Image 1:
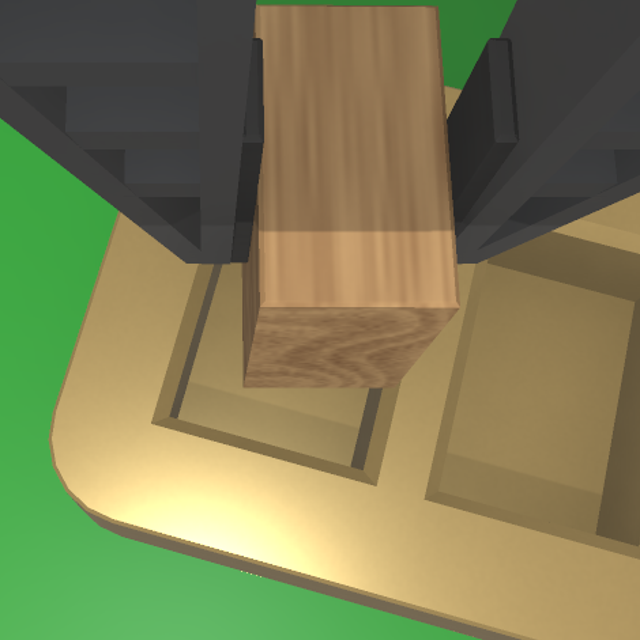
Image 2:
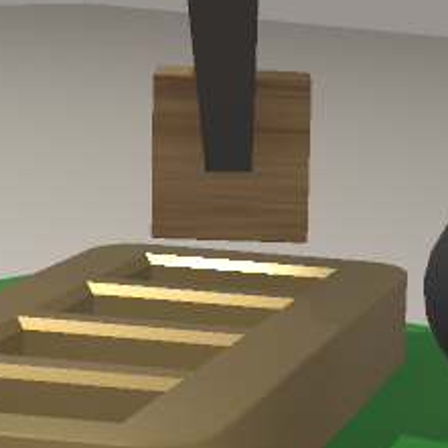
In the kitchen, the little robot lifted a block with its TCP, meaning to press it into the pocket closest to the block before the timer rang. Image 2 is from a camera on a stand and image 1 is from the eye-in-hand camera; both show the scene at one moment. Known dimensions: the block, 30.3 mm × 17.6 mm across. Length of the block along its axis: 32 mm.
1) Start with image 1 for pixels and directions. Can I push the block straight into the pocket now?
Not yet. Turn the block 16° clockwise, as seen from its rear end. Then push it straight in.
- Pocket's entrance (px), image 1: (303, 300)
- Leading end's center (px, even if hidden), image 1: (314, 266)
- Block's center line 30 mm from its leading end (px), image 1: (350, 158)
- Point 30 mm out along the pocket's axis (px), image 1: (334, 209)
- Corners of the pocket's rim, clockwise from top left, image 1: (247, 146), (430, 193), (365, 468), (168, 413)
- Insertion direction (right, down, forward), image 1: [-0.01, 0.29, 0.96]
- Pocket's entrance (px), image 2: (221, 272)
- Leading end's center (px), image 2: (230, 233)
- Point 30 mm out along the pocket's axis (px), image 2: (223, 124)
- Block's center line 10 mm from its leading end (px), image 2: (231, 184)
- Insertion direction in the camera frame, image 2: [-0.06, 0.97, 0.22]
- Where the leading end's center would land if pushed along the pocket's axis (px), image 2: (229, 273)
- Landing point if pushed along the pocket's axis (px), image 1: (307, 287)

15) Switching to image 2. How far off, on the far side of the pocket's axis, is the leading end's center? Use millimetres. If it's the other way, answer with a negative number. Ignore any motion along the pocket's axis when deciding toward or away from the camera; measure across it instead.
-0.5
